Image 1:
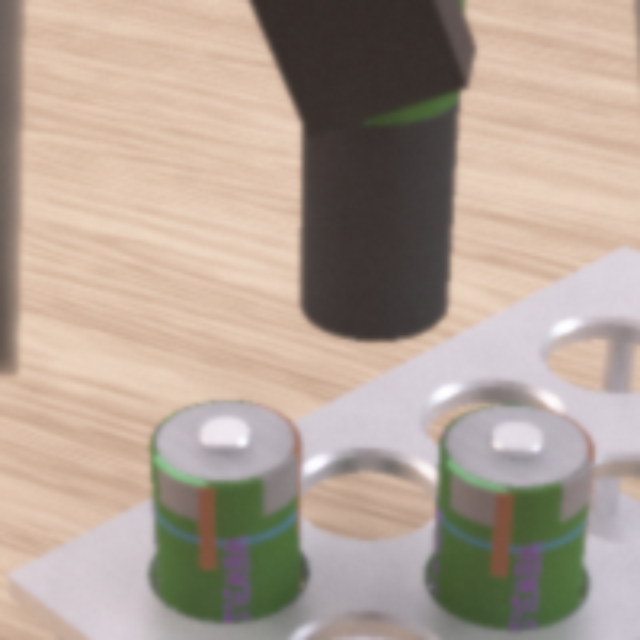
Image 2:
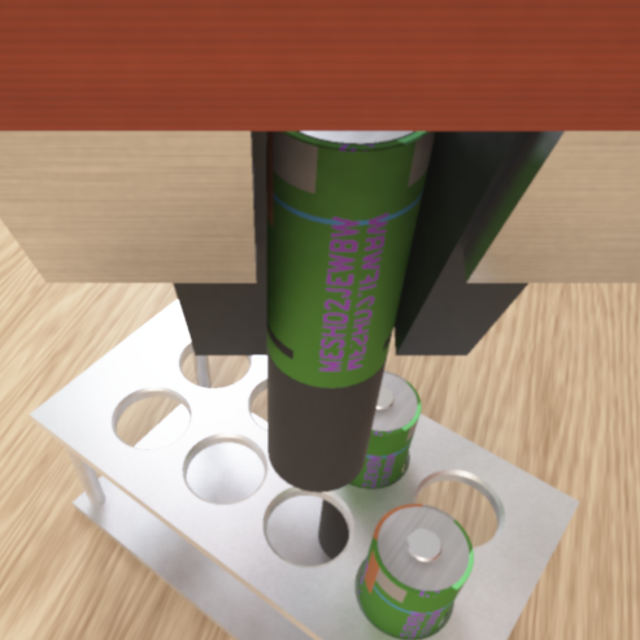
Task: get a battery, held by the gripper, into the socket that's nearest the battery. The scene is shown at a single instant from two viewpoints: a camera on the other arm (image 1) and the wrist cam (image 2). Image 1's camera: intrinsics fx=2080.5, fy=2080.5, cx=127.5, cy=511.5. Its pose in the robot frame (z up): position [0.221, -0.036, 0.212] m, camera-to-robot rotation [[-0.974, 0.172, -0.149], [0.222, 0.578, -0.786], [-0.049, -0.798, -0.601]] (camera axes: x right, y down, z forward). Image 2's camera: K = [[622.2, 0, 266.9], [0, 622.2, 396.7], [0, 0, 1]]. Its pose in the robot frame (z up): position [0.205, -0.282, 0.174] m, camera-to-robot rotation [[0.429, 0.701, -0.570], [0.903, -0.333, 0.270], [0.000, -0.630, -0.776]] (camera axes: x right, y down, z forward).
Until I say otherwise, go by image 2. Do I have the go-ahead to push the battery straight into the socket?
Yes. It's lined up and straight, so push it straight in.
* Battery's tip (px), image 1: [373, 305]
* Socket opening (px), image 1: [367, 492]
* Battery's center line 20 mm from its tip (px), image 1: [378, 159]
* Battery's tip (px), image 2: [316, 451]
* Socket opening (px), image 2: [308, 524]
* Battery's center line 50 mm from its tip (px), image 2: [339, 223]
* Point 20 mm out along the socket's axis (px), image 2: [313, 476]
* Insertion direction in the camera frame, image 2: [0.00, 0.63, 0.78]
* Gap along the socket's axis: 28.7 mm
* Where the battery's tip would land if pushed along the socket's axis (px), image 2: [308, 523]
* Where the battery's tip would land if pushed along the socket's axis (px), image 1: [369, 492]
